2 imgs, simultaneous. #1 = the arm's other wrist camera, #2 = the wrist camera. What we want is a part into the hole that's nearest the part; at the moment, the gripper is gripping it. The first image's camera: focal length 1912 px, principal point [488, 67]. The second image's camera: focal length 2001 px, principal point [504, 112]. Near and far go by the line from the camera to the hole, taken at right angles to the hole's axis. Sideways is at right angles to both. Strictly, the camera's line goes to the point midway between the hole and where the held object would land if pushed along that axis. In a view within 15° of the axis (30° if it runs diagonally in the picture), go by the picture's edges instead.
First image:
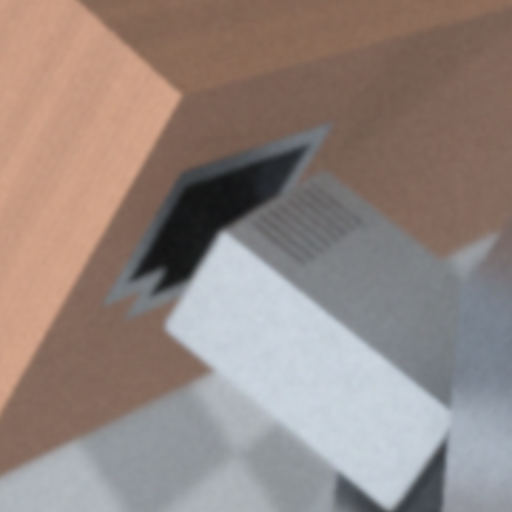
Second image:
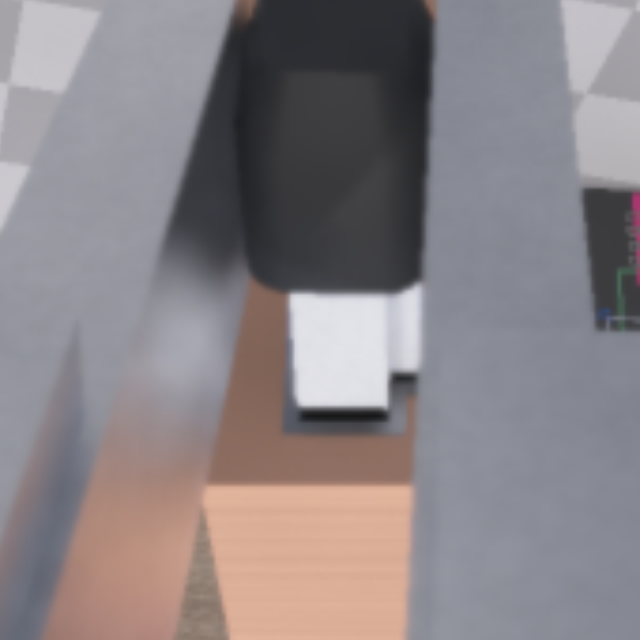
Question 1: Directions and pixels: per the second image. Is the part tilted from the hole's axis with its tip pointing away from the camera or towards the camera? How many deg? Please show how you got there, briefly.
Tip at [346, 345]
30 mm back along its center line: [337, 62]
If it were straight, that would be at [334, 111]
The difference has a component of 51.6 px away from the camera
At about 12.57 px/mm, that's 51.6 / 12.57 = 4.1 mm
Its rear end leans asin(4.1 / 30) = 8° that way, so its tip points towards the camera
=> 8 degrees towards

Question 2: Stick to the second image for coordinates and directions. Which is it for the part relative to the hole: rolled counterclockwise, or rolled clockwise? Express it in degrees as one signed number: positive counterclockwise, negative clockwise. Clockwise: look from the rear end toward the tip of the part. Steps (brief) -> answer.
Across its tip, its midline runs from [288, 343] to [405, 346]
Matched to the hole, that would run from [287, 344] to [405, 345]
So it's rolled about 1° clockwise
=> -1

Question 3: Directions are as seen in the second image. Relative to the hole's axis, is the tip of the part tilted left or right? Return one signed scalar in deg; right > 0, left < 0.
-1
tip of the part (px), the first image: [245, 243]
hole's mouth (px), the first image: [222, 209]
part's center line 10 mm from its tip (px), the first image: [393, 361]
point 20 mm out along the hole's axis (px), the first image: [497, 464]
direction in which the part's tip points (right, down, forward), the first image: [-0.79, -0.60, 0.16]
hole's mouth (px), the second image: [346, 351]
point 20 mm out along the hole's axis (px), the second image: [339, 208]
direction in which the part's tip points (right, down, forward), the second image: [-0.04, 0.69, 0.72]
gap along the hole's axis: 2.4 mm
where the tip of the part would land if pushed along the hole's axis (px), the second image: [347, 360]
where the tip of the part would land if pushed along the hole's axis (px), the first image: [213, 214]
